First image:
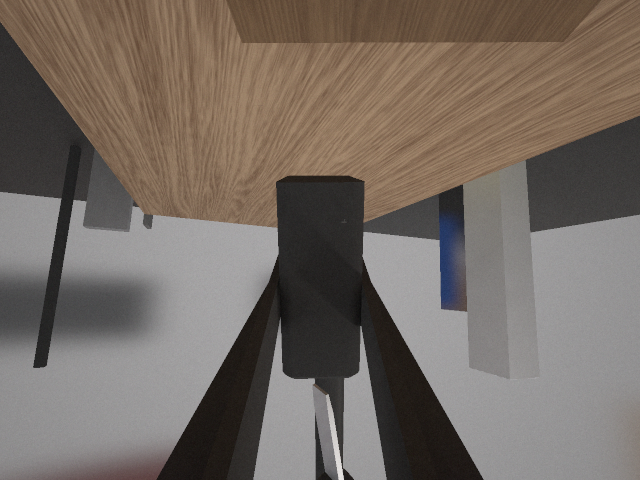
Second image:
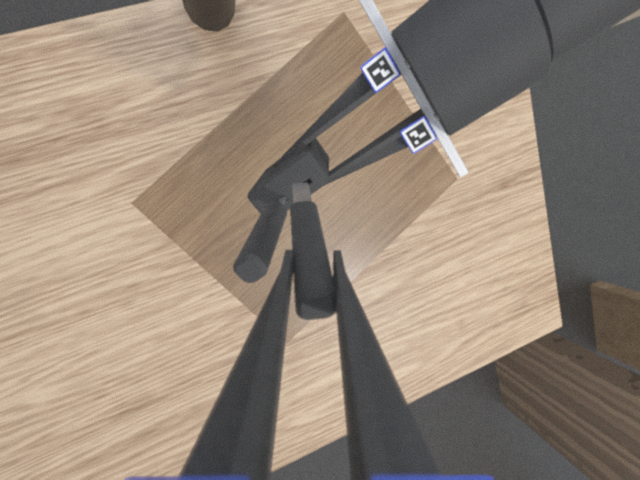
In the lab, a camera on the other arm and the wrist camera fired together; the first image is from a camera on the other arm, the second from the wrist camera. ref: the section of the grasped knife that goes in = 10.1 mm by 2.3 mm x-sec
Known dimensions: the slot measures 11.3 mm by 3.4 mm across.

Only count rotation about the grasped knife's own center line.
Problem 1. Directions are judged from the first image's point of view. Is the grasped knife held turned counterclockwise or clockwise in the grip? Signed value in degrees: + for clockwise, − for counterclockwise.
3

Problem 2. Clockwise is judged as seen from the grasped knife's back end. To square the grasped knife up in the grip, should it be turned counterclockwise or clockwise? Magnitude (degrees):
3° clockwise

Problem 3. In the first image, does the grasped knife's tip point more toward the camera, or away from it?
Toward
